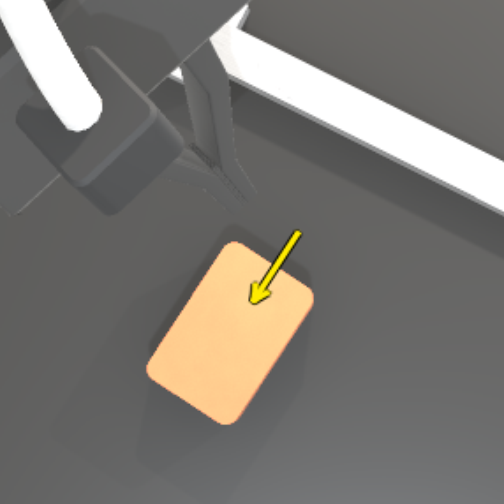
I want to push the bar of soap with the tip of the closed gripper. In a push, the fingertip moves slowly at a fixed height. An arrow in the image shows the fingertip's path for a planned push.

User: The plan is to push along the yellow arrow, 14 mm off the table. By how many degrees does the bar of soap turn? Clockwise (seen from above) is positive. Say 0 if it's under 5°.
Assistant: 0
